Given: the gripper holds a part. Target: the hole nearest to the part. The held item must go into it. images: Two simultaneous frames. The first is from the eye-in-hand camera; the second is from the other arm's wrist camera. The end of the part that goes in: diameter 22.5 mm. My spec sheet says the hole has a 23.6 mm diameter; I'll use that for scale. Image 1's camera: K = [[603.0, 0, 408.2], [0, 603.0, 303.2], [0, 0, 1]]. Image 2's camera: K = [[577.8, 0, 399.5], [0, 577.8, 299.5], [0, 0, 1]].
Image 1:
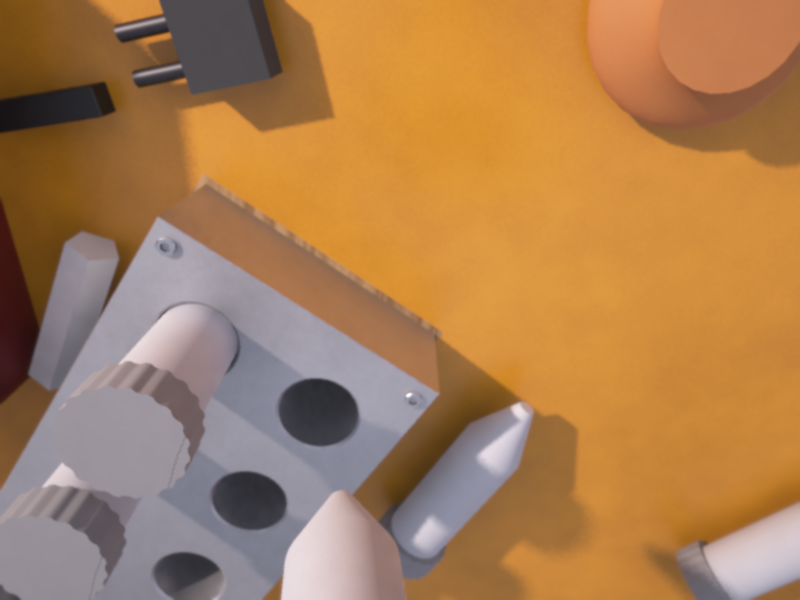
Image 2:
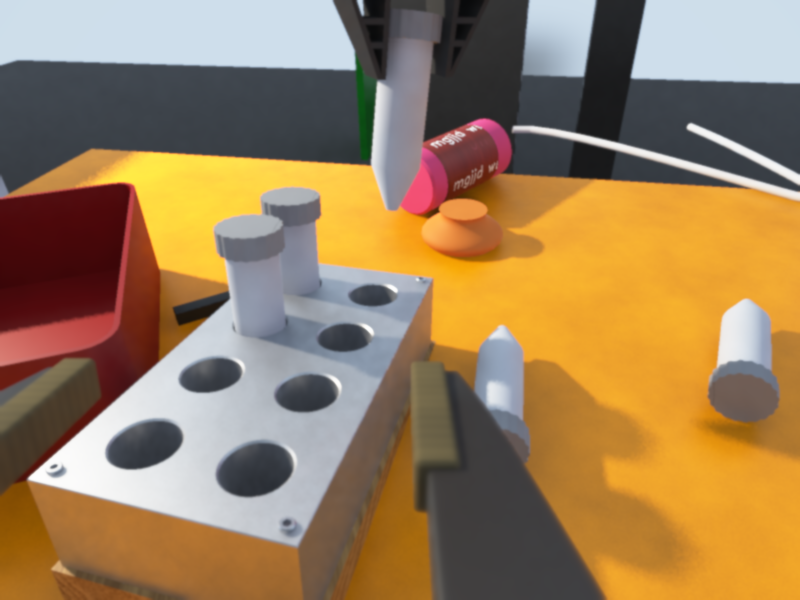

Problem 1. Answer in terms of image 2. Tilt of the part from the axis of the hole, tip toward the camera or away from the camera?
Toward

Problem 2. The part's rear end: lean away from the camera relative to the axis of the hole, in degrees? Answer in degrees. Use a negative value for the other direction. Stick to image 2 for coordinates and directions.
7

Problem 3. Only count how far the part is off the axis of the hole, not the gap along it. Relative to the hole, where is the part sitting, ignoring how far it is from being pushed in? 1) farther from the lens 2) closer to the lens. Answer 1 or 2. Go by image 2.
1

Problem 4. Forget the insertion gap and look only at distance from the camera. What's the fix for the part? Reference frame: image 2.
Move it toward the camera.

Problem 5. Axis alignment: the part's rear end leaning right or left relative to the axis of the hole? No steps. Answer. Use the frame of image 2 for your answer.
Right

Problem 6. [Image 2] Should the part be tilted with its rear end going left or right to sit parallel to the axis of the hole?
Left

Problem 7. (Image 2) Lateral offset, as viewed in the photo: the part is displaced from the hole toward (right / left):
Right

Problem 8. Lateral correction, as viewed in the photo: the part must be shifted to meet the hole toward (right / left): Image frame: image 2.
Left
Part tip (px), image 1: [341, 500]
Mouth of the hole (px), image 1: [318, 414]
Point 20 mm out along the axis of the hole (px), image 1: [307, 457]
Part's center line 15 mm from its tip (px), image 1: [342, 546]
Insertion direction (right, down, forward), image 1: [0.00, -0.39, 0.92]
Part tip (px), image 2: [391, 209]
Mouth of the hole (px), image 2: [373, 294]
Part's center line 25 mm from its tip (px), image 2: [396, 155]
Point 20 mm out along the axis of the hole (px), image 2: [372, 257]
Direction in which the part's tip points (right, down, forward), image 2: [-0.09, 0.93, 0.37]
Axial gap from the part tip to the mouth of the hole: 41.2 mm
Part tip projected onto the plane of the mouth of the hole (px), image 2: [391, 287]
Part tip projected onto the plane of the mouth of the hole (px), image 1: [355, 402]

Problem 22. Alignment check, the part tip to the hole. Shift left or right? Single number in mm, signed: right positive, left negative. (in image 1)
-10.0

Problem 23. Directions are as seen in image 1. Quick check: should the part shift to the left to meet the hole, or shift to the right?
It should shift to the left.
